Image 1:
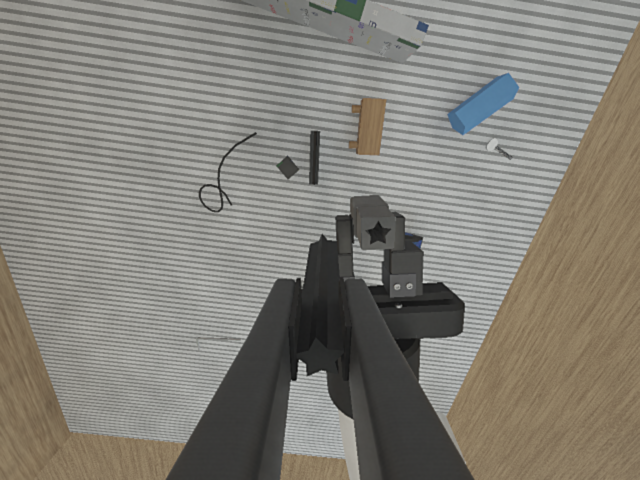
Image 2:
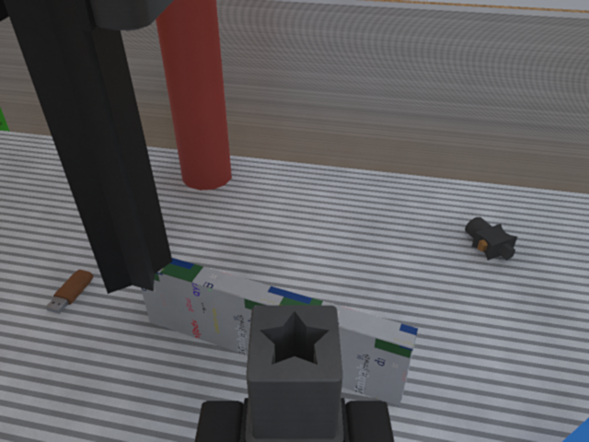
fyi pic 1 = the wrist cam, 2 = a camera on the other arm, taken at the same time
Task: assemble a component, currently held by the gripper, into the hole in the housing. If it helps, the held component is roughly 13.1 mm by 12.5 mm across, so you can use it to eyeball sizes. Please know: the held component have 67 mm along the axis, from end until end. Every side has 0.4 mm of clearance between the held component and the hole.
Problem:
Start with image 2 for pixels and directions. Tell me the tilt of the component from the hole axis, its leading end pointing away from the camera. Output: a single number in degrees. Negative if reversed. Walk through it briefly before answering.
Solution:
If it were straight, the component would be seen about 49° from end-on
It's seen about 49° from end-on
Its back end leans 49 - 49 = 0°
Answer: 0
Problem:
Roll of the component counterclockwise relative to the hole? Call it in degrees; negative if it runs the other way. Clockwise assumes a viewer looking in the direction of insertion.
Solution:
4
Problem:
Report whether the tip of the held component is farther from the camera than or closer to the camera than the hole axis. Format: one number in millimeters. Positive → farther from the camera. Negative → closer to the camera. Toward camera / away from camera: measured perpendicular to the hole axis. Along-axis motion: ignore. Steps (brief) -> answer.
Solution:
Image 2: leading end at (136, 270), hole at (294, 339)
Image 1: leading end at (323, 246), hole at (378, 233)
Let g be the gap along the axis, d the offset away from image 2's camera, and s the offset to the right in image 2
s ≈ -28.5 mm
In image 2 it looks 12.5 mm out along the axis: 0.63 g + 0.76 d + 0.17 s = 12.5
In image 1 it looks -7.1 mm out along the axis: 0.4 g - 0.88 d + 0.24 s = -7.1
Solving: g = 17.6 mm, d = 8.3 mm
Answer: 8.3
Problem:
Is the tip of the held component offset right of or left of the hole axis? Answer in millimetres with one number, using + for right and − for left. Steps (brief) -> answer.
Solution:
Leading end at (136, 270), hole at (294, 339)
Gap along the axis ≈ 17.4 mm
Pushed straight in, it lands at (152, 331)
Its miss has a component of 140.1 px left
Scale that way ≈ 4.91 px/mm
Offset = 140.1 / 4.91 = 28.5 mm
Answer: -28.5
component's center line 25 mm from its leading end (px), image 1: (322, 271)
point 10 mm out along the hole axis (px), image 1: (382, 240)
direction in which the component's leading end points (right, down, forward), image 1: [0.03, -0.39, 0.92]
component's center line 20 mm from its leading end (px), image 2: (110, 182)
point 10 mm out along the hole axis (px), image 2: (294, 305)
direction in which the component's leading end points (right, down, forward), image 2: [0.02, 0.78, 0.62]
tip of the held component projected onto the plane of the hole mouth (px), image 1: (323, 233)
